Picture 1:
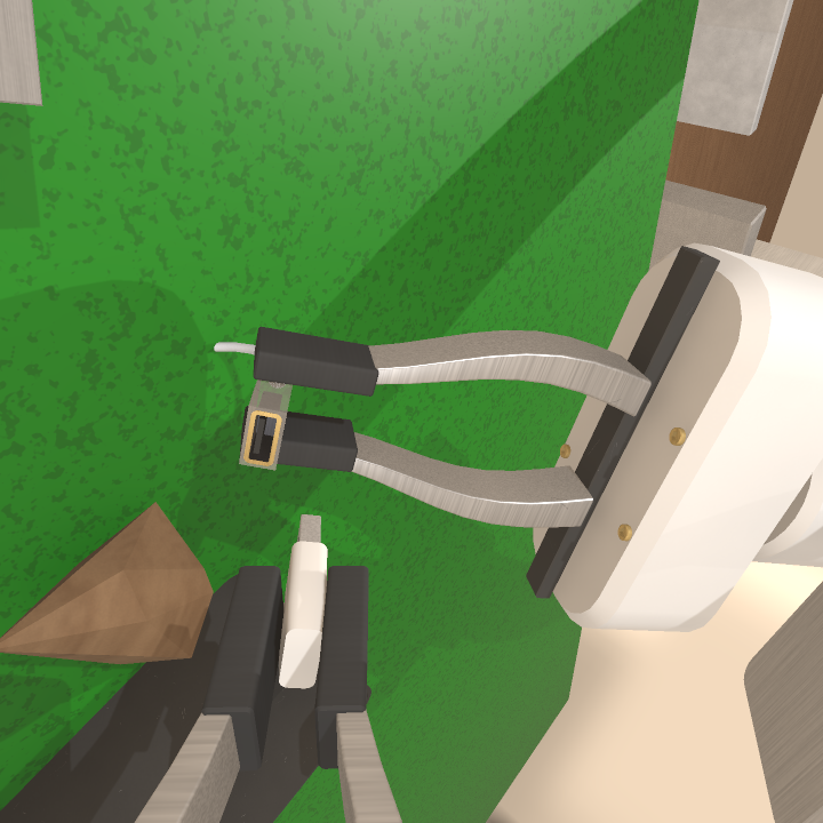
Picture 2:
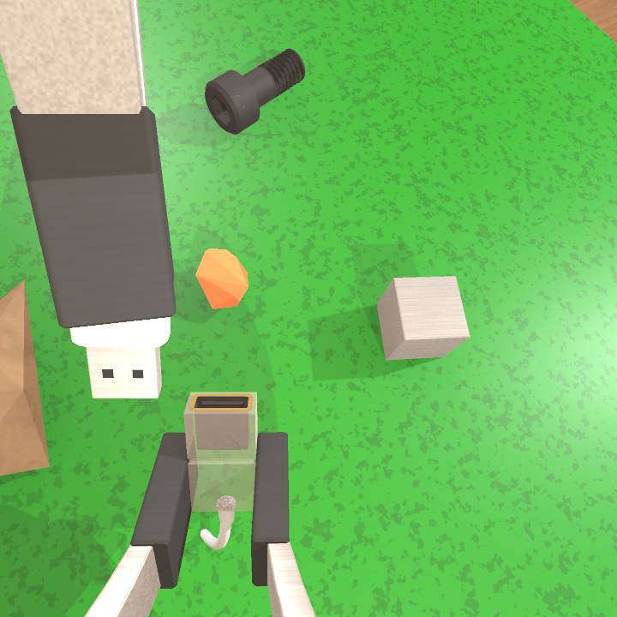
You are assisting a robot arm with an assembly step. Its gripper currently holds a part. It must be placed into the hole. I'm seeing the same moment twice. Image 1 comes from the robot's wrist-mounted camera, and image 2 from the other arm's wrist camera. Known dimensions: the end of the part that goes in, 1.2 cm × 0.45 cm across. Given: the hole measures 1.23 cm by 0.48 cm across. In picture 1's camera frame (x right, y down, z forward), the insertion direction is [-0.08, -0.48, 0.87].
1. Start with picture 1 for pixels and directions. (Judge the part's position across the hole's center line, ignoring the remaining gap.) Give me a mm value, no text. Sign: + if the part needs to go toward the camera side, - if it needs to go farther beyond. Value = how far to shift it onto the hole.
16.3
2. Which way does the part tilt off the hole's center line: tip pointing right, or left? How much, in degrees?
2° left
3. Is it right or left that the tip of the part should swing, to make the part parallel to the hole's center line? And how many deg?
2° right
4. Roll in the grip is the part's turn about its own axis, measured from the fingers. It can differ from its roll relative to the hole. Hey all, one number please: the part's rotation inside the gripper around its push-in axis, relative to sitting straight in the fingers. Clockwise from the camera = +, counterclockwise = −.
9°
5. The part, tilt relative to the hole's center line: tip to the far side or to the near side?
Far side
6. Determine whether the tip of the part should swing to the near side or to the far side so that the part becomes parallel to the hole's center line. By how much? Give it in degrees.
3° to the near side
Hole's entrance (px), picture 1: (262, 439)
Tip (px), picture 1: (307, 535)
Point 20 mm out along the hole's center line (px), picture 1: (249, 490)
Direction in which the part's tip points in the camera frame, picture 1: [-0.12, -0.44, 0.89]
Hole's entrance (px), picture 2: (221, 402)
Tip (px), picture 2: (128, 392)
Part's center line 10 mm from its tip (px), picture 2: (124, 347)
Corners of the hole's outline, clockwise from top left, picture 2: (197, 396), (248, 396), (247, 408), (193, 408)
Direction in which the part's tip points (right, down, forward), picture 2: [-0.09, 0.91, 0.41]
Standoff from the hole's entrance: 12.3 mm
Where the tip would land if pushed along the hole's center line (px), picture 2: (135, 443)
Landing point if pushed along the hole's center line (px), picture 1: (311, 503)
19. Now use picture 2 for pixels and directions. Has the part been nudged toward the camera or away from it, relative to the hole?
Toward it
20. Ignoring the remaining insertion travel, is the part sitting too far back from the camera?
No.
